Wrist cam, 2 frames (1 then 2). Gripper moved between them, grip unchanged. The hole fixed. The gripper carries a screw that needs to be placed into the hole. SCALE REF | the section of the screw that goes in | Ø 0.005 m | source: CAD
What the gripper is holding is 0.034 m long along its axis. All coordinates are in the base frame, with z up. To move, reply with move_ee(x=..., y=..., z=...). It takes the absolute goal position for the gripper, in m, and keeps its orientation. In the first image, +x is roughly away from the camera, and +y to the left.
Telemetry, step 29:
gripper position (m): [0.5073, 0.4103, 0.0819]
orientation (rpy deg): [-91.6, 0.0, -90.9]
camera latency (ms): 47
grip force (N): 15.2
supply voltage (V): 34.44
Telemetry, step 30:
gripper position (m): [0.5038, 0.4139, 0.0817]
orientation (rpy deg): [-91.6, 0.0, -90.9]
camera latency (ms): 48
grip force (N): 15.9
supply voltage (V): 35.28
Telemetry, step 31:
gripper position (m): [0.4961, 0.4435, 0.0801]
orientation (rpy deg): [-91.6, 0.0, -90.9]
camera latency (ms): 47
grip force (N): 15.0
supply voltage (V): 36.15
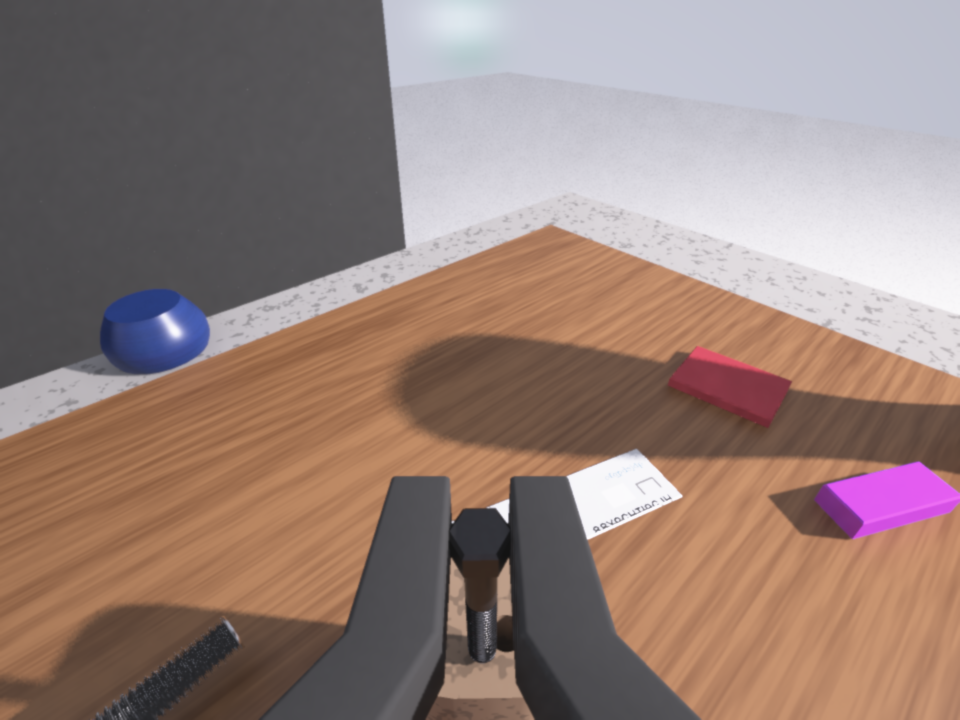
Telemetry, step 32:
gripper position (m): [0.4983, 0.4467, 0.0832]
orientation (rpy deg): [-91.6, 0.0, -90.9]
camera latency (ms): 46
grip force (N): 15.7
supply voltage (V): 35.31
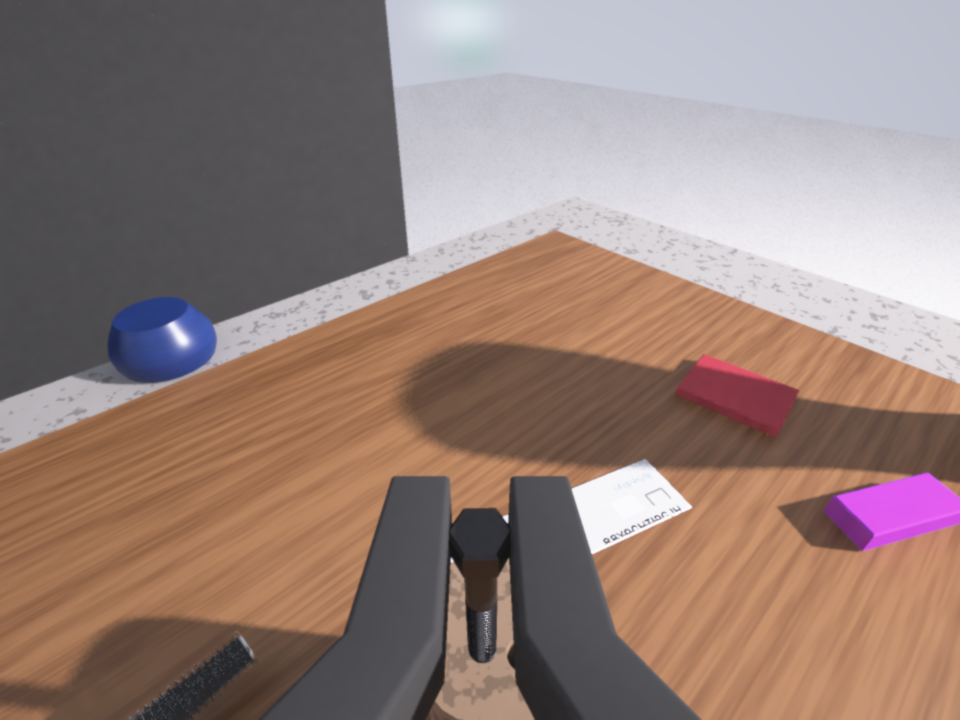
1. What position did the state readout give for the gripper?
[0.4983, 0.4467, 0.0832]
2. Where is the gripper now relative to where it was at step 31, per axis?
[0.0022, 0.0032, 0.0031]
